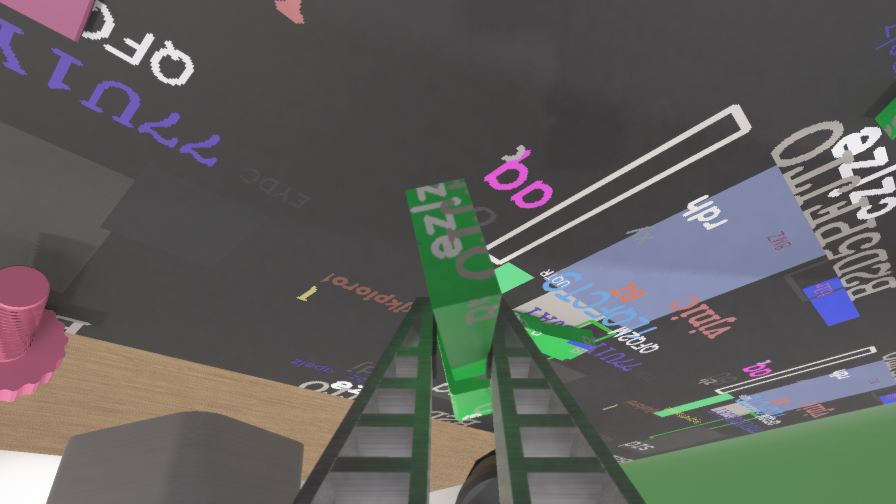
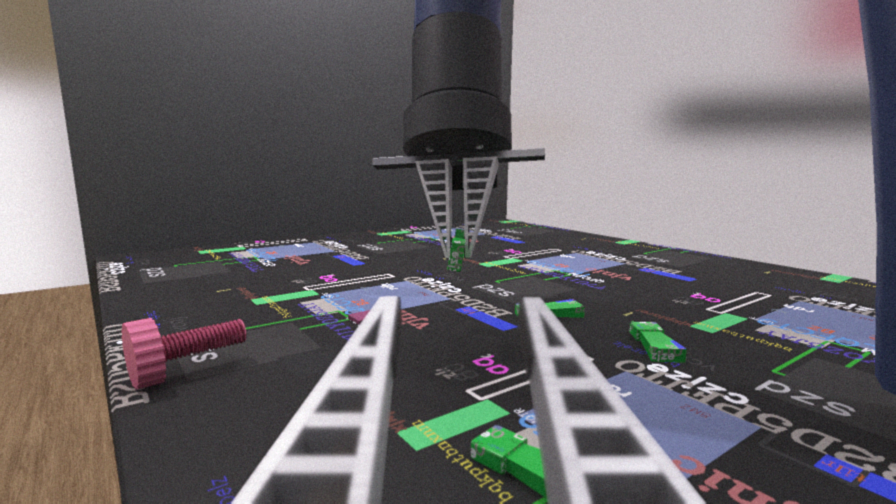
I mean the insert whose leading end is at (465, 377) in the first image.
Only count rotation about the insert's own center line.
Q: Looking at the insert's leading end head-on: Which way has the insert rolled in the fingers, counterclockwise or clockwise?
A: clockwise
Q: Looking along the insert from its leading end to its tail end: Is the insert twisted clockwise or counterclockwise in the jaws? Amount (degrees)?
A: 12 deg clockwise
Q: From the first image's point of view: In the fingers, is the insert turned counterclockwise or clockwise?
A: counterclockwise
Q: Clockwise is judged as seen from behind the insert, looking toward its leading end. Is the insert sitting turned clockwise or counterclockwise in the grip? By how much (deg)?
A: 12 deg counterclockwise
